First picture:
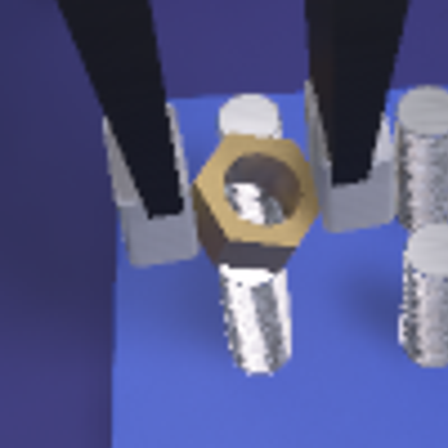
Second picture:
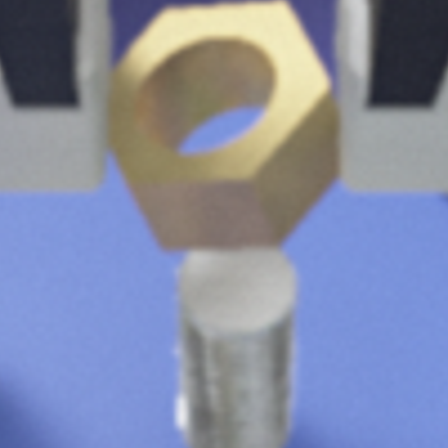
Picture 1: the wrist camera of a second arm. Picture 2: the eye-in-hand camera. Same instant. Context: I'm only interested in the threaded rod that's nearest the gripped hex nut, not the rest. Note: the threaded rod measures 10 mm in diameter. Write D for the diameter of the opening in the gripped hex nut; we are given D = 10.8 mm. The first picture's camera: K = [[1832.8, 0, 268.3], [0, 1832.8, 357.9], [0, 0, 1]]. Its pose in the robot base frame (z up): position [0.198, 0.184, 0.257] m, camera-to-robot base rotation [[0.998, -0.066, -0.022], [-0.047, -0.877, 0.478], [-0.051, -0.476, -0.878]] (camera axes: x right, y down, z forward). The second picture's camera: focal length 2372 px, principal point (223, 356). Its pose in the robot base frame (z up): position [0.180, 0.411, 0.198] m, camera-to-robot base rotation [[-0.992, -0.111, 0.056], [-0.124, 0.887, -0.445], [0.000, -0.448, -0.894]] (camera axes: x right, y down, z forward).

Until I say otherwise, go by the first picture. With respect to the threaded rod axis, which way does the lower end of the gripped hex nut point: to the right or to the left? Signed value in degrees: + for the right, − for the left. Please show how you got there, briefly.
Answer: Lower end at (246, 217)
10 mm back along its center line: (265, 183)
If it were straight, that would be at (241, 176)
The difference has a component of 23.0 px to the right
At about 7.6 px/mm, that's 23.0 / 7.6 = 3.0 mm
Its top leans asin(3.0 / 10) = 17° that way, so its lower end points to the left
Final answer: -17
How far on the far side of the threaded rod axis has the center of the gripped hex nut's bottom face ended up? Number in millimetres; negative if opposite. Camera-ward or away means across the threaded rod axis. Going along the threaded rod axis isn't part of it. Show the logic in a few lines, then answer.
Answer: The first picture: lower end at (246, 217), threaded rod at (250, 257)
The second picture: lower end at (240, 165), threaded rod at (236, 281)
Let g be the gap along the axis, d the offset away from the first picture's camera, and s the offset to the right in the first picture
s ≈ 0.0 mm
In the first picture it looks 5.4 mm out along the axis: 0.53 g + 0.85 d = 5.4
In the second picture it looks 8.6 mm out along the axis: 0.48 g - 0.88 d + 0.05 s = 8.6
Solving: g = 13.8 mm, d = -2.2 mm
Final answer: -2.2
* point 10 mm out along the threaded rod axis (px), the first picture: (246, 219)
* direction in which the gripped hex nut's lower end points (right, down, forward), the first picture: [-0.27, 0.38, 0.89]
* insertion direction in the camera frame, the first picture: [0.05, 0.48, 0.88]
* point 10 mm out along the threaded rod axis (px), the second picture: (237, 218)
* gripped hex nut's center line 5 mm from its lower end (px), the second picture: (220, 123)
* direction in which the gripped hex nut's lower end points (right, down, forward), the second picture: [0.29, 0.55, 0.78]
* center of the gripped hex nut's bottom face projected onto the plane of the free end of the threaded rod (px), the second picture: (238, 256)
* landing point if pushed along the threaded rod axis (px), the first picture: (252, 270)
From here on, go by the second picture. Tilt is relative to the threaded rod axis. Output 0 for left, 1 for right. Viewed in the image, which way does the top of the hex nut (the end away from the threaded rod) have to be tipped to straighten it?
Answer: 1
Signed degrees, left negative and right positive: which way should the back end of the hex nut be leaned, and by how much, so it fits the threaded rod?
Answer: +17°
